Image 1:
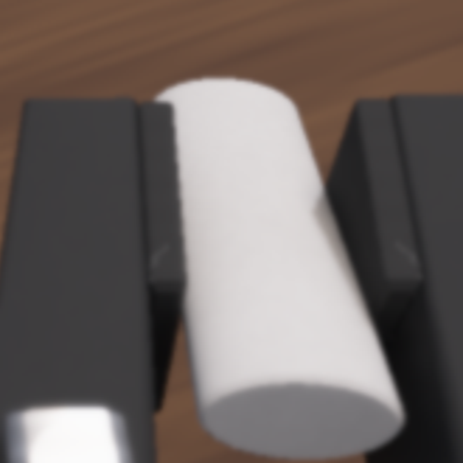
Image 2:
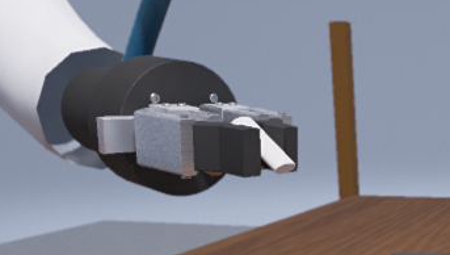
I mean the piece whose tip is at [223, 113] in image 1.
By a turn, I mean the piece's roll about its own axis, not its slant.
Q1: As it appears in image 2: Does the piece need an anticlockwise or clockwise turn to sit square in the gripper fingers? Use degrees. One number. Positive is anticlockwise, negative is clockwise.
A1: -5
